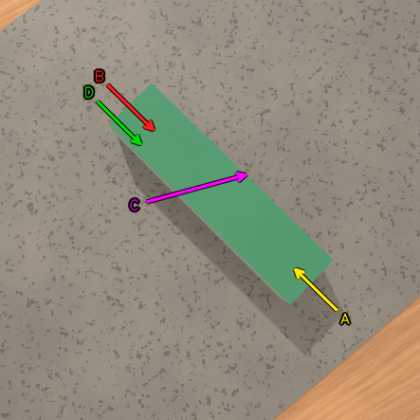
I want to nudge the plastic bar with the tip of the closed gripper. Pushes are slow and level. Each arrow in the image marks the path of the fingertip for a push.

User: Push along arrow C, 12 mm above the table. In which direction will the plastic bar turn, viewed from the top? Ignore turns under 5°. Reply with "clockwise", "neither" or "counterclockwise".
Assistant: clockwise
